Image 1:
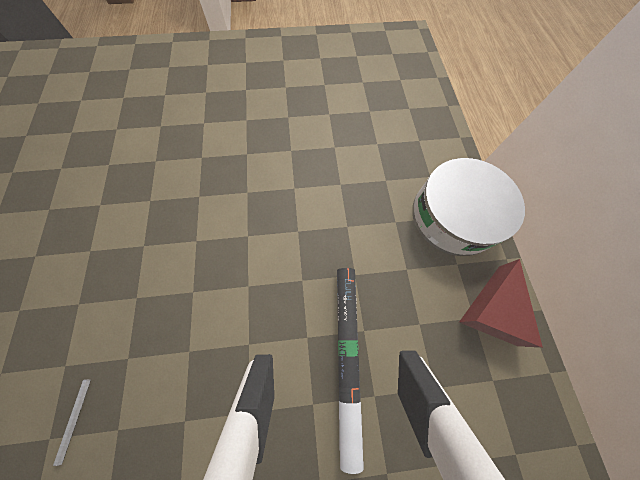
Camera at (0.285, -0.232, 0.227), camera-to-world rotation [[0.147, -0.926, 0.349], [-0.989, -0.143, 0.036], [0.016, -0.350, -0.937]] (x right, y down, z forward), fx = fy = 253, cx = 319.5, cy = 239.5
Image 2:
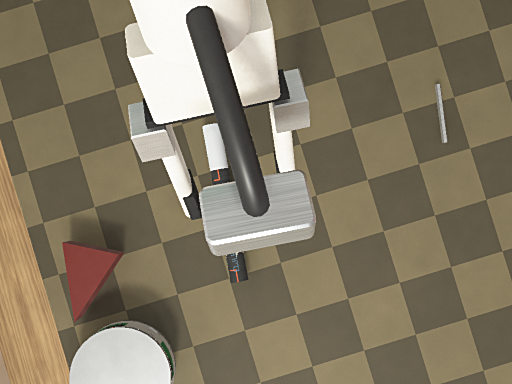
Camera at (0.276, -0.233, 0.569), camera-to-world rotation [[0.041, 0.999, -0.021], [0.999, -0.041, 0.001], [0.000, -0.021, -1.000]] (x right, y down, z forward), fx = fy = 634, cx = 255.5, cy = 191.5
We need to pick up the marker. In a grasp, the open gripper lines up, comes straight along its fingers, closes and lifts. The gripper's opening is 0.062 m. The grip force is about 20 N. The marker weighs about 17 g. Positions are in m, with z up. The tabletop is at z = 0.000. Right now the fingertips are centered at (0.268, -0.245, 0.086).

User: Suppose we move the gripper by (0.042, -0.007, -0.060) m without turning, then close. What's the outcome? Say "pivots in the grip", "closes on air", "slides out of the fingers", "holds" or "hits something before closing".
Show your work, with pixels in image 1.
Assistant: Open fingertips: (306, 305) and (385, 304)
Their height above the table: 0.026 m
Way in: clear.
Between the pads: nothing. They close 0.005 m short of it.
Answer: closes on air
